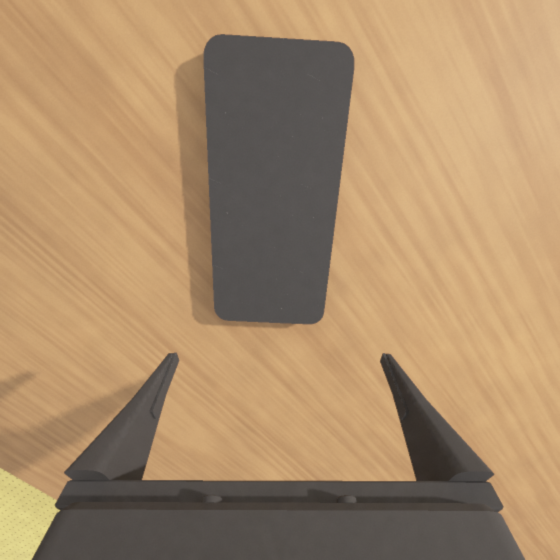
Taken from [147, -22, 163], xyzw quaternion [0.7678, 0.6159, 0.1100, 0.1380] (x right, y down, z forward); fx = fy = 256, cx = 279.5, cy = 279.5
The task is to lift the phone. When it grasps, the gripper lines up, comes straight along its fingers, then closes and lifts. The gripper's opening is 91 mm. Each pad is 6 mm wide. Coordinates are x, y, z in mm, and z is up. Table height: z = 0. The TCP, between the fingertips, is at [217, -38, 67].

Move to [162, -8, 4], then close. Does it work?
No.
